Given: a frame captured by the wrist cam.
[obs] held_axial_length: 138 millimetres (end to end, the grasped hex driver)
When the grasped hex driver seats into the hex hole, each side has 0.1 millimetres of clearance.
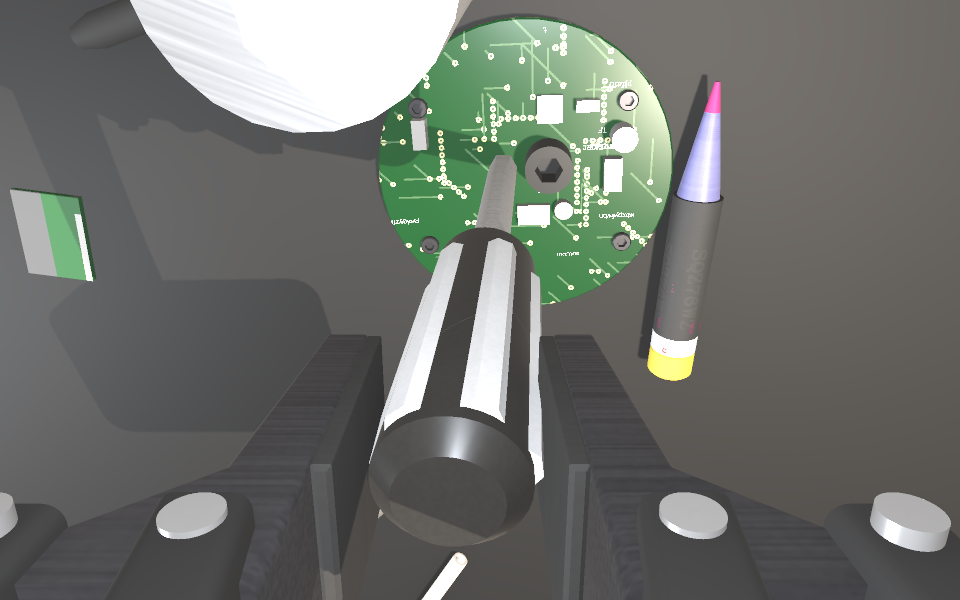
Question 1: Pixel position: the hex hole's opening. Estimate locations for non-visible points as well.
[548, 170]

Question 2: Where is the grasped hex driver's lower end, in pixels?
[503, 166]

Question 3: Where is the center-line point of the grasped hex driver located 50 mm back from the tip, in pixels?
[493, 224]

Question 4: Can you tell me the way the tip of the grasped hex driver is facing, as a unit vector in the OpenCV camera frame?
[0.08, -0.45, 0.89]

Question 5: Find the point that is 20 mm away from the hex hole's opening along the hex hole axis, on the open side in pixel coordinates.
[550, 190]

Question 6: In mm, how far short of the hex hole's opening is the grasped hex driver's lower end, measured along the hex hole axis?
0.2 mm

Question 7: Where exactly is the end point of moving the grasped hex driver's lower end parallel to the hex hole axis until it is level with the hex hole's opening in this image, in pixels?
[503, 166]

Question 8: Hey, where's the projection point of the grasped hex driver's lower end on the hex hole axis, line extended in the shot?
[548, 170]

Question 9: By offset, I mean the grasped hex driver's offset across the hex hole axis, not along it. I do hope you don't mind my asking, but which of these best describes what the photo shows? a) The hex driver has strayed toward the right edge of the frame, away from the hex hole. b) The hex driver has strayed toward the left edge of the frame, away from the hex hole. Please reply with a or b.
b

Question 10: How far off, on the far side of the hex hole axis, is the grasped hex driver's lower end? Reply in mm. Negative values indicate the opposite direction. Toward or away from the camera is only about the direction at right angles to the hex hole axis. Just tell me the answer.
-0.8

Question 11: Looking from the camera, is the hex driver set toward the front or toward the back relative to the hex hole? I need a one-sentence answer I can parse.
It is set toward the front.

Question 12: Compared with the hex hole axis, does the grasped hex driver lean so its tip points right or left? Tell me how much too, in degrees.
0°
